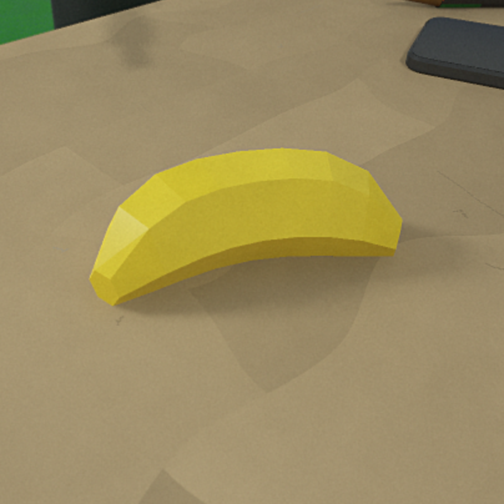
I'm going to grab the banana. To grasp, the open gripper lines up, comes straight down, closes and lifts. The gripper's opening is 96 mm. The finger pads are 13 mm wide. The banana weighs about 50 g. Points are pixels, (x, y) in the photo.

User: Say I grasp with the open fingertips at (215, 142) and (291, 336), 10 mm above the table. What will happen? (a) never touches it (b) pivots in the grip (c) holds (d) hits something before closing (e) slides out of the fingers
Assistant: c
